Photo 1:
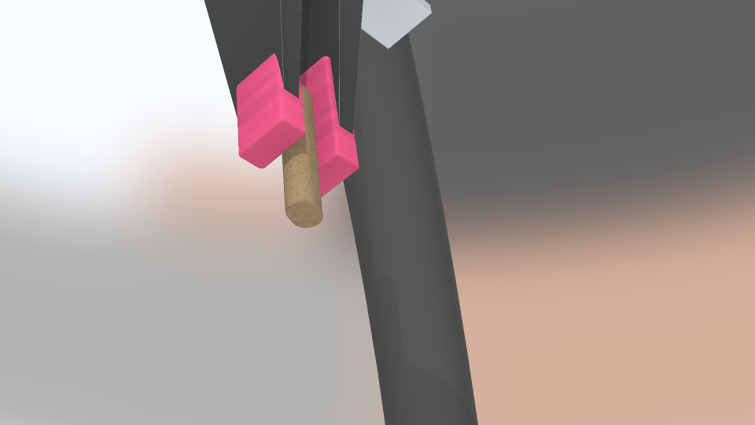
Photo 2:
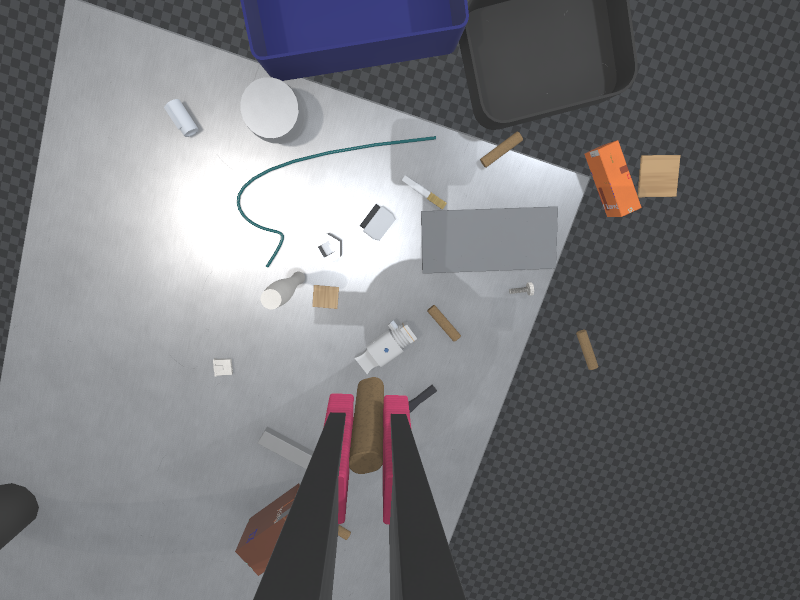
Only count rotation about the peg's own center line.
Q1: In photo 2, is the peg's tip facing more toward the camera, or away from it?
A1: Away

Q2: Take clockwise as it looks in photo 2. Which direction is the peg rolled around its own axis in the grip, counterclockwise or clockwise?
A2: Counterclockwise
